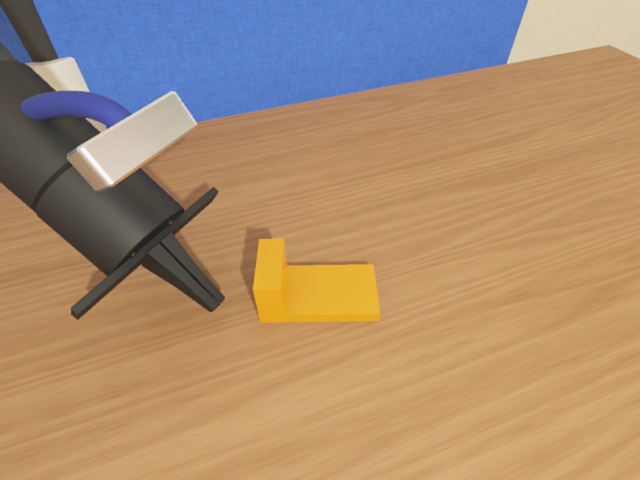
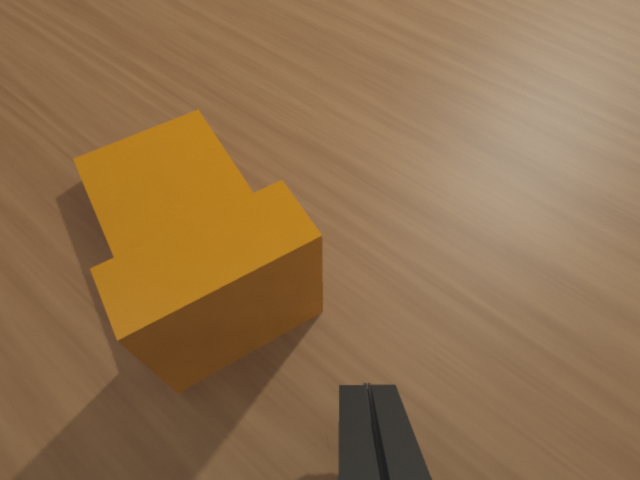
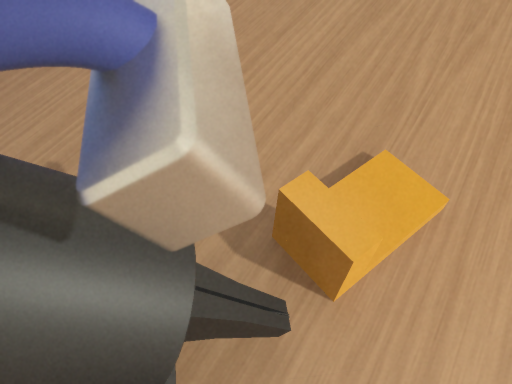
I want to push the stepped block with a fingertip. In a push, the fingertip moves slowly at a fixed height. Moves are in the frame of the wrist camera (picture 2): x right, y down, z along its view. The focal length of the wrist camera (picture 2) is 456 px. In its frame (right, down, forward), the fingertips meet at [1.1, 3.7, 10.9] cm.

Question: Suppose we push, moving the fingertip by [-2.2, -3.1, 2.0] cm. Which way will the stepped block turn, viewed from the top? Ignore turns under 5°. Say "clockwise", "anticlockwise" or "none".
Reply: anticlockwise

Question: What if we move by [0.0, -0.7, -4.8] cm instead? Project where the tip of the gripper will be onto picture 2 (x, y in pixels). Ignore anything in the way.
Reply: [402, 468]

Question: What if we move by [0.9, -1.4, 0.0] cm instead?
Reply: [404, 337]

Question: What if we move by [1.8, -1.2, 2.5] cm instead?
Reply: [418, 326]

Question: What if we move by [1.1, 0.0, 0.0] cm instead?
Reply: [412, 396]

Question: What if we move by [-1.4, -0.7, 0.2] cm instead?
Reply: [306, 363]

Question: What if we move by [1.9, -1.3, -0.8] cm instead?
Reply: [456, 348]
